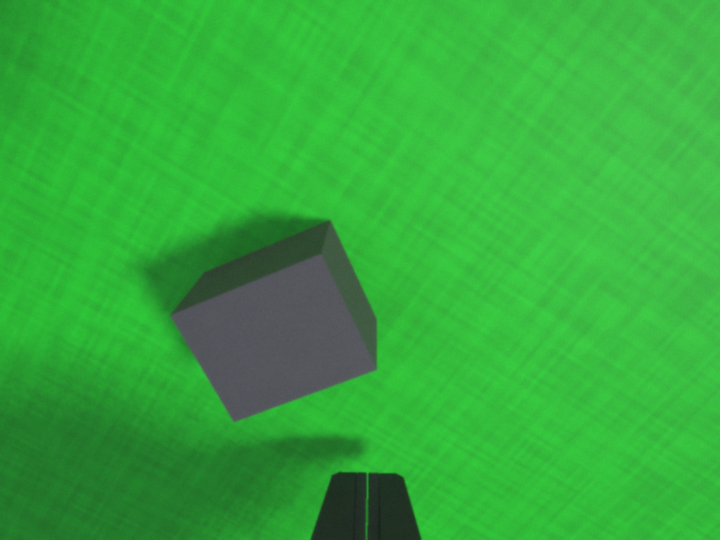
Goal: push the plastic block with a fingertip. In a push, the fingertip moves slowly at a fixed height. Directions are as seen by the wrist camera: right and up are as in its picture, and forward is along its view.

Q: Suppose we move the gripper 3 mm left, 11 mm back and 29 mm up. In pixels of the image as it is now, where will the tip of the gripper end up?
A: (349, 339)

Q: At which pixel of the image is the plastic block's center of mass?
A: (283, 317)

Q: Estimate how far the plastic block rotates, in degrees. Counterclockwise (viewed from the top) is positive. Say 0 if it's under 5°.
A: 14
